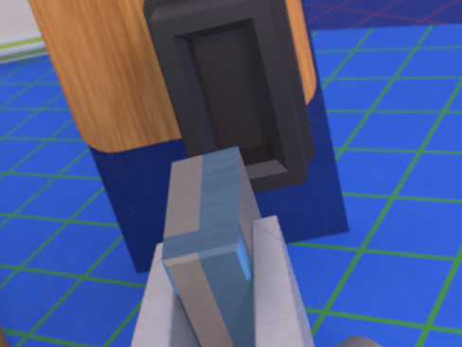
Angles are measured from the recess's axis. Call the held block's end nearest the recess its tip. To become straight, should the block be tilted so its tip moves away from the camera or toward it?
It should be tilted so its tip moves away from the camera.

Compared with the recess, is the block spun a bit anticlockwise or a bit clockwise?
anticlockwise
